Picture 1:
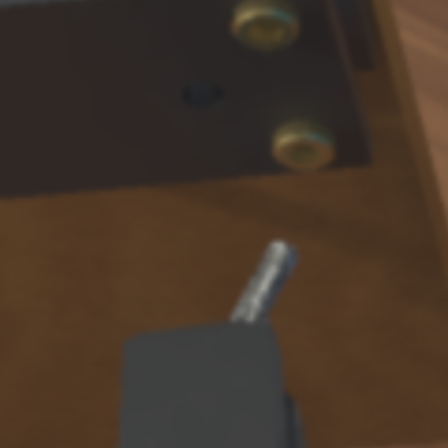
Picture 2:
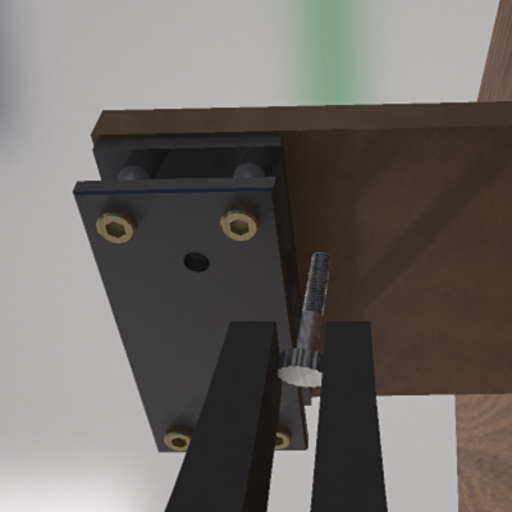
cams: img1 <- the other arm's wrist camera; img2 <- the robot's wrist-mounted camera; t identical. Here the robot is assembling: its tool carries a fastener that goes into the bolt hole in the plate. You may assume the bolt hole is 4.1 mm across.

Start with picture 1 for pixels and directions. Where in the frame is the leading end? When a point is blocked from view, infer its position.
(284, 251)

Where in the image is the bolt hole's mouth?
(204, 95)

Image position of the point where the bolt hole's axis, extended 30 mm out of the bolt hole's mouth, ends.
(184, 377)

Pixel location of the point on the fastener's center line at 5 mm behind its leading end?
(263, 290)

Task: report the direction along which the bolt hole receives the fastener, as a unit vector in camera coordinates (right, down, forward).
[-0.02, -0.75, 0.66]

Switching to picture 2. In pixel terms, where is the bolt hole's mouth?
(196, 262)

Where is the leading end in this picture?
(322, 256)

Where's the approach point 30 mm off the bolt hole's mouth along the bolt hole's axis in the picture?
(159, 408)

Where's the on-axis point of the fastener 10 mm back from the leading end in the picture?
(312, 315)

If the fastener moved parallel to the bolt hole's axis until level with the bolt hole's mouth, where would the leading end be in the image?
(323, 240)

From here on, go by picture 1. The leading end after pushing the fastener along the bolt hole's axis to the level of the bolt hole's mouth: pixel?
(285, 217)

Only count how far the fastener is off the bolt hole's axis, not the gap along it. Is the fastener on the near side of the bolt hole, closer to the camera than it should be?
No

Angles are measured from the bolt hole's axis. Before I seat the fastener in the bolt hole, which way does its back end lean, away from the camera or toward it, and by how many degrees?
Toward the camera, by 2 degrees.

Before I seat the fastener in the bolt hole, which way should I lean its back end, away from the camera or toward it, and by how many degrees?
Away from the camera, by 2 degrees.

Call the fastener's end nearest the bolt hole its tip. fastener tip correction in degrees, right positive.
-21

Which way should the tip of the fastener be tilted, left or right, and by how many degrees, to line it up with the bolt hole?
Left, 21 degrees

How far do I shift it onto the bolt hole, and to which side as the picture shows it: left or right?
8.3 mm to the left
